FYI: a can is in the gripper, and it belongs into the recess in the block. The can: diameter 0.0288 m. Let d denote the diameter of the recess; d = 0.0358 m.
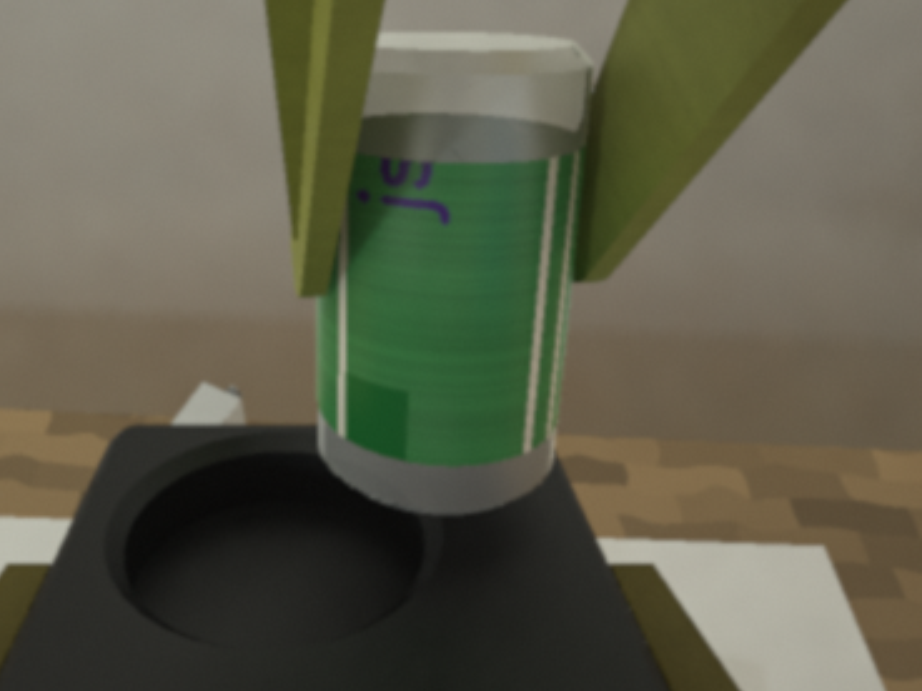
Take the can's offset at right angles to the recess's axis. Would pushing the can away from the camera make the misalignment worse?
Yes

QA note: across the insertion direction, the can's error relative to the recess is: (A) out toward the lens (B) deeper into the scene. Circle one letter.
B

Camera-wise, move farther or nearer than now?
Nearer

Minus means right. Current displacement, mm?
-19.1 mm

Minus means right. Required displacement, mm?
19.1 mm
